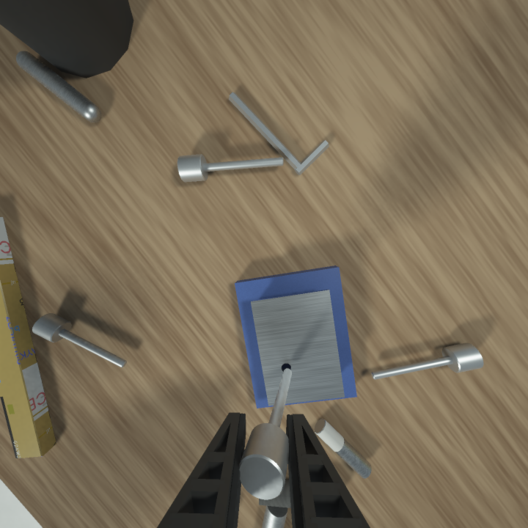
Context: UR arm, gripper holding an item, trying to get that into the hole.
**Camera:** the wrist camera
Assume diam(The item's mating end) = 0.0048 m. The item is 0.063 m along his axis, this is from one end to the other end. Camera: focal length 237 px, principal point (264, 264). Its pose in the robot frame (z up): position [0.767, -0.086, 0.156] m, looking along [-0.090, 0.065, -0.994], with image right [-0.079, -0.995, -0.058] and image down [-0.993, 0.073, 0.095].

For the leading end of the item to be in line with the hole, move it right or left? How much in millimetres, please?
Left, 0.7 mm
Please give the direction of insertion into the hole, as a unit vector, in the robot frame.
[0.00, 0.00, -1.00]
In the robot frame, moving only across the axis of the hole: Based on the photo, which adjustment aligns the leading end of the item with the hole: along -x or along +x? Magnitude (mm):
0.0 mm
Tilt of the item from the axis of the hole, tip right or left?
Right
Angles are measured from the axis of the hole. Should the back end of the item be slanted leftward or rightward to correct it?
It should be slanted rightward.
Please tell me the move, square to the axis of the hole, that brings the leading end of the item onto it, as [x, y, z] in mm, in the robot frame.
[0.0, 0.7, 0.0]
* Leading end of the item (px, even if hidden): (287, 372)
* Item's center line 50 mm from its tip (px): (269, 444)
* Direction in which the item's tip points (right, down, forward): [0.23, -0.09, 0.97]
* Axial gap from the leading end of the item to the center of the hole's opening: 4.4 mm
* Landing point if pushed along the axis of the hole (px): (287, 367)
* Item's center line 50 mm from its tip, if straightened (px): (293, 448)
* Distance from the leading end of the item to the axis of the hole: 0.7 mm
